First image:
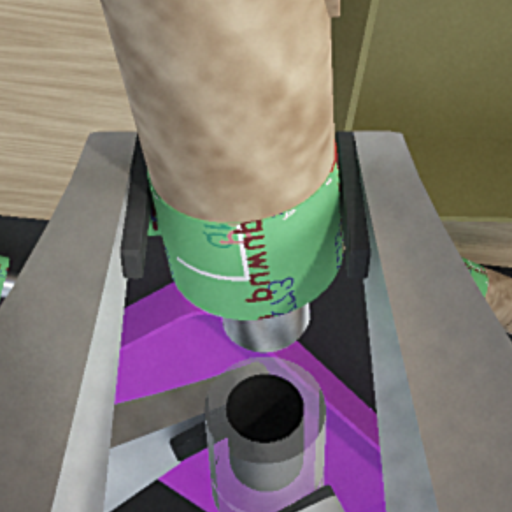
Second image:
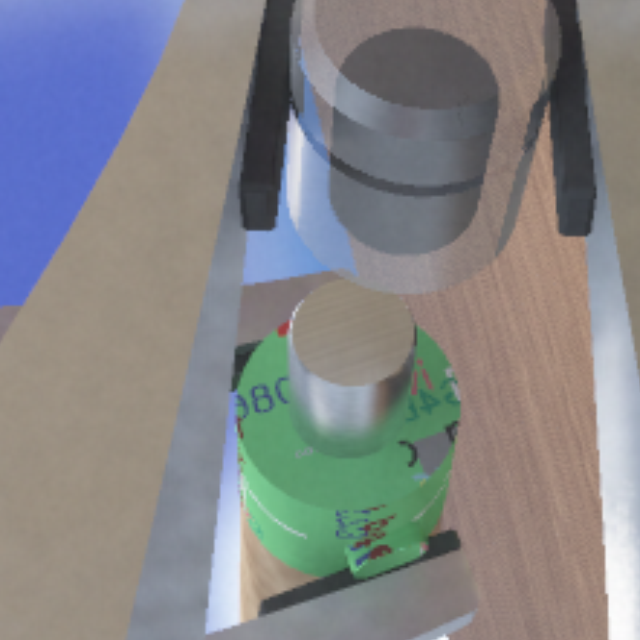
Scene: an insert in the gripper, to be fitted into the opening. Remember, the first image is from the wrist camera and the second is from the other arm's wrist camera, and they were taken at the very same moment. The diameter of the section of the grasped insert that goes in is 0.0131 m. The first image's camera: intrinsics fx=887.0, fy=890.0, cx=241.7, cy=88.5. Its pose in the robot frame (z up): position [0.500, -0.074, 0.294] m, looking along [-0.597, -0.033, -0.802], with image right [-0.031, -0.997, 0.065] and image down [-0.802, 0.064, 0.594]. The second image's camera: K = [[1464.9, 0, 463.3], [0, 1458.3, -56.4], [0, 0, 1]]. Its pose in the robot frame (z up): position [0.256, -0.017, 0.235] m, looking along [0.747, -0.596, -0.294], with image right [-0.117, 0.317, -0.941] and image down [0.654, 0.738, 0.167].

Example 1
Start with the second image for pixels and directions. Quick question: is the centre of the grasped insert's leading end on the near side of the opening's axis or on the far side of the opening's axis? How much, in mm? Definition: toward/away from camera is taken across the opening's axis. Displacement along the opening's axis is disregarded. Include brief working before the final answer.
The second image: tip at x=353, y=330, opening at x=404, y=188
The first image: tip at x=266, y=317, opening at x=265, y=407
Let g be the gap along the axis, d the offset away from the second image's camera, and s the offset to the right in the second image
s ≈ -3.1 mm
In the second image it looks 14.9 mm out along the axis: 0.52 g - 0.85 d - 0.02 s = 14.9
In the first image it looks 12.5 mm out along the axis: 0.56 g + 0.37 d + 0.74 s = 12.5
Solving: g = 27.0 mm, d = -0.9 mm
Answer: near side, 0.9 mm
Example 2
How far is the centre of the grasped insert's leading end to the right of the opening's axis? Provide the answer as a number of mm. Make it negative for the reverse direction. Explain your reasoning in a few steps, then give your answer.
Tip at x=353, y=330, opening at x=404, y=188
Gap along the axis ≈ 26.8 mm
Pushed straight in, it lands at x=368, y=192
Its miss has a component of 35.3 px left
Scale that way ≈ 11.41 px/mm
Offset = 35.3 / 11.41 = 3.1 mm
Answer: -3.1
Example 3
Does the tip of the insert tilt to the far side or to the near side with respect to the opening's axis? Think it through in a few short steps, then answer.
Tip at x=353, y=330
50 mm back along its center line: x=340, y=541
If it were straight, that would be at x=333, y=508
The difference has a component of 32.6 px to the near side
At about 8.06 px/mm, that's 32.6 / 8.06 = 4.0 mm
Its tail end leans asin(4.0 / 50) = 5° that way, so its tip points to the far side
Answer: far side
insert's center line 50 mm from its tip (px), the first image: x=222, y=36
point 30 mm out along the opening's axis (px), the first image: x=261, y=286
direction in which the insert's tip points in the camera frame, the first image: [0.12, 0.80, 0.59]
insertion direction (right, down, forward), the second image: [0.11, -0.65, -0.75]
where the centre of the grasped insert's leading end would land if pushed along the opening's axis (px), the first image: x=269, y=423
